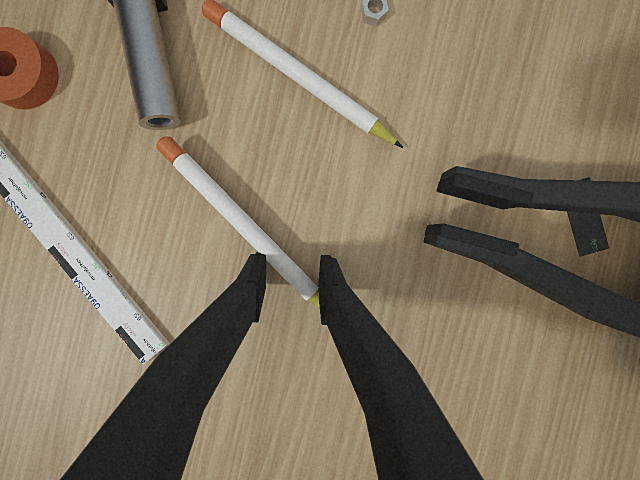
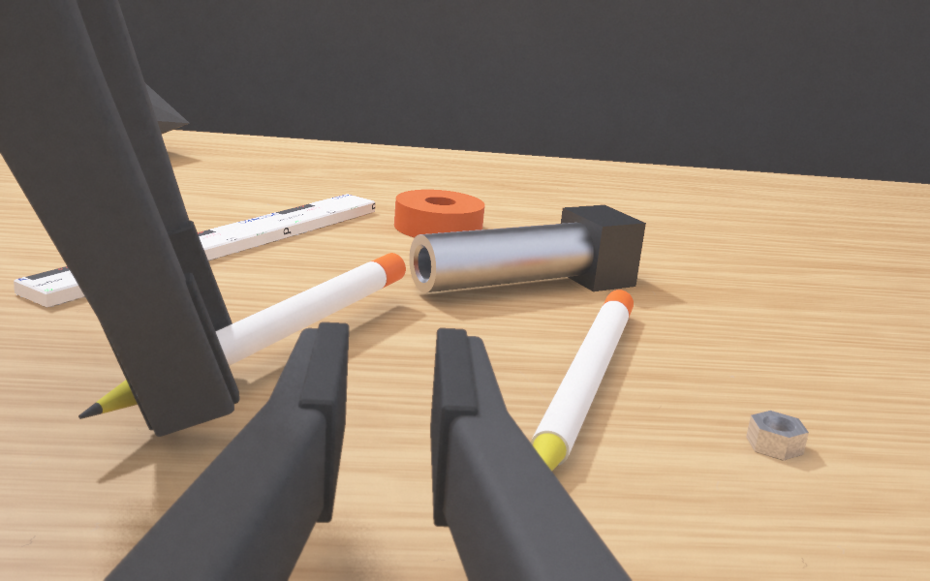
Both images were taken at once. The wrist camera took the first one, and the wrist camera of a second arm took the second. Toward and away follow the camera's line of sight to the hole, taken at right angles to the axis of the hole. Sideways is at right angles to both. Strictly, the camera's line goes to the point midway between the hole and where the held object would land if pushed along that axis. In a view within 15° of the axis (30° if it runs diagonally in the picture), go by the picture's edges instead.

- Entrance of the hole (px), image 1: (159, 122)
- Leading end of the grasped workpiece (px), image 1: (162, 141)
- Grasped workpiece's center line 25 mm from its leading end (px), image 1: (197, 176)
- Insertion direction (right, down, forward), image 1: [-0.20, -0.98, -0.01]
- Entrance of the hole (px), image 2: (422, 263)
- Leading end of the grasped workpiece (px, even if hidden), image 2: (395, 265)
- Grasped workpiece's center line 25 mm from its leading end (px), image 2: (352, 286)
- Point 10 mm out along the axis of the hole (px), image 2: (395, 266)
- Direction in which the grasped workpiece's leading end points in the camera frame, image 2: [0.46, -0.27, 0.84]
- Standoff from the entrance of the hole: 10 mm
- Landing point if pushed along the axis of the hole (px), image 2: (421, 263)
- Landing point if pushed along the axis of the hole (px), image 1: (158, 123)

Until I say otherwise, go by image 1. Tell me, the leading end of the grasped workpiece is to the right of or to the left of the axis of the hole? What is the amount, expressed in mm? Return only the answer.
1 mm left

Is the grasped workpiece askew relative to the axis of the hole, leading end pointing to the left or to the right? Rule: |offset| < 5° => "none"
Left

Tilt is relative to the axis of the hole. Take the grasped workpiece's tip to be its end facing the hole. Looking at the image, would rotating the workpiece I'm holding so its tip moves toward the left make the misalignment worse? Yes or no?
Yes

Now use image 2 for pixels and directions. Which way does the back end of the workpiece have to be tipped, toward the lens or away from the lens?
Away from the lens
